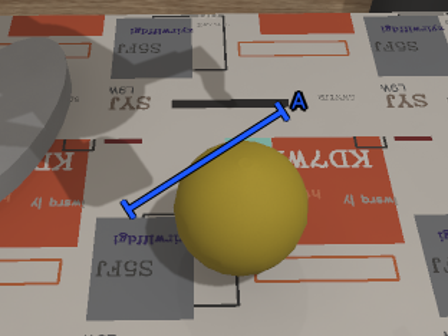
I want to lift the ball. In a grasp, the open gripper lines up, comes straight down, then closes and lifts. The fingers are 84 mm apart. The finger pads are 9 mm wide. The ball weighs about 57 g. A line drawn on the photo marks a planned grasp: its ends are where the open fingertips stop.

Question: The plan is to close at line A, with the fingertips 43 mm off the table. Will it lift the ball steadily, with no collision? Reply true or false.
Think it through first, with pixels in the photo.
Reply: Open fingertips: (128, 209) and (282, 111)
Way in: clear.
The fingers overlap it by 9 mm from their tips.
They meet a corner or a slope.
That's too steep for friction to hold.
Answer: false
